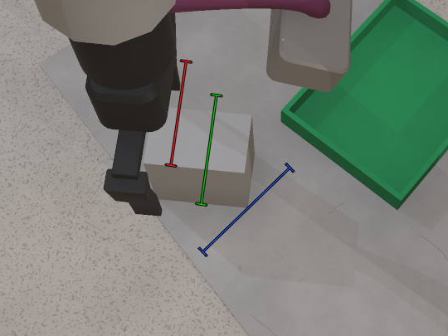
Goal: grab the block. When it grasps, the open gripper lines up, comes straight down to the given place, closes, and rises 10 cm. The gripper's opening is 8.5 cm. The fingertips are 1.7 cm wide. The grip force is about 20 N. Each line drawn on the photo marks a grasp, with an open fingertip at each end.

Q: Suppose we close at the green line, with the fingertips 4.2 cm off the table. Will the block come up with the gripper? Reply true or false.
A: true
